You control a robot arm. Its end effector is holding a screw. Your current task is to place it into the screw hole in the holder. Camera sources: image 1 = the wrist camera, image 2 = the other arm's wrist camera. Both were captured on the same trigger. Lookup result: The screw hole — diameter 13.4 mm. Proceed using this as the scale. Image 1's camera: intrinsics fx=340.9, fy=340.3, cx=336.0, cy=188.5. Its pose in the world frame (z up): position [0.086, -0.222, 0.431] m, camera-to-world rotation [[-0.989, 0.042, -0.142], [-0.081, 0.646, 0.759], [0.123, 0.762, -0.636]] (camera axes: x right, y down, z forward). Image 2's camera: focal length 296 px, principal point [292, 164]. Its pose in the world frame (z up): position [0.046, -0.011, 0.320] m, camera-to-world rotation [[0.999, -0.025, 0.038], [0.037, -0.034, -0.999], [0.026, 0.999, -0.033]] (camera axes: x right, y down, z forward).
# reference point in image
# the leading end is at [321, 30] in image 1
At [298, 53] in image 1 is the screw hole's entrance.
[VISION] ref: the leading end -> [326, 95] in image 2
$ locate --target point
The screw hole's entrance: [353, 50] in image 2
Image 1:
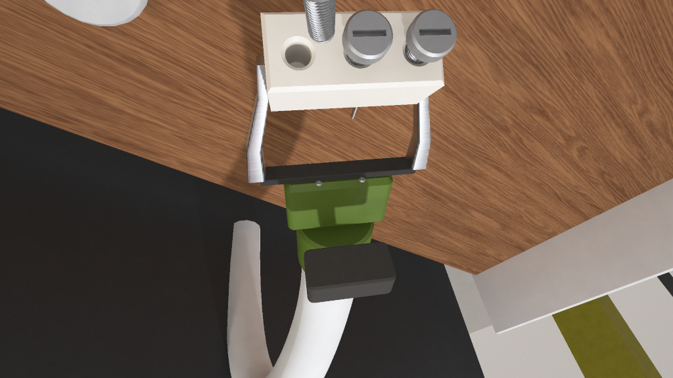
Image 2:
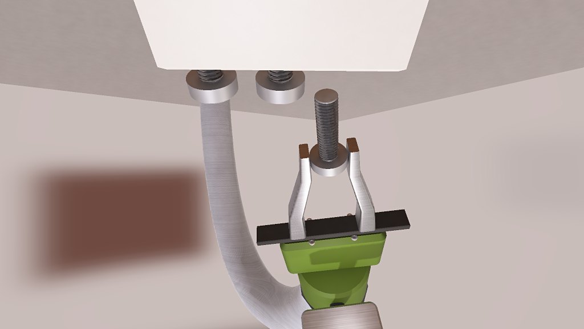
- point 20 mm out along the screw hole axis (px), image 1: [299, 35]
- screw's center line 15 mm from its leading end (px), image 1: [320, 12]
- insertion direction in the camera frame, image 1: [-0.14, 0.00, 0.99]
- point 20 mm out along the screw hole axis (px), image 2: [346, 90]
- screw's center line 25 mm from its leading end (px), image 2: [327, 132]
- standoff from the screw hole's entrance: 23.0 mm
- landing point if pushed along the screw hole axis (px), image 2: [331, 49]
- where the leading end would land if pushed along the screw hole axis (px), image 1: [317, 51]

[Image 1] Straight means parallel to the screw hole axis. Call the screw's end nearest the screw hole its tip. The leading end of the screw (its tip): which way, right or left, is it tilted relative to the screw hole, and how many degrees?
Right, 7°

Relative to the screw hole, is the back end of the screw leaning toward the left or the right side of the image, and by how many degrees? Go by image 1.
Toward the left side, 7 degrees

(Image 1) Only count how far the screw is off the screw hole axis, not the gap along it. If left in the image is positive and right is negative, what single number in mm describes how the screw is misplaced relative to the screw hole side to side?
-9.1 mm

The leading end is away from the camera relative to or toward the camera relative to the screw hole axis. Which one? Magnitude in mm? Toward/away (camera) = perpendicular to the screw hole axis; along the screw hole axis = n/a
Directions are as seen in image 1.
2.6 mm away

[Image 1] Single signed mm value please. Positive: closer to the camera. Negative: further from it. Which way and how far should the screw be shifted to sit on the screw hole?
2.6

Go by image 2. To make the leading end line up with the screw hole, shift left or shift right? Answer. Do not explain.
right

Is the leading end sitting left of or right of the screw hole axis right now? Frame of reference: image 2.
left
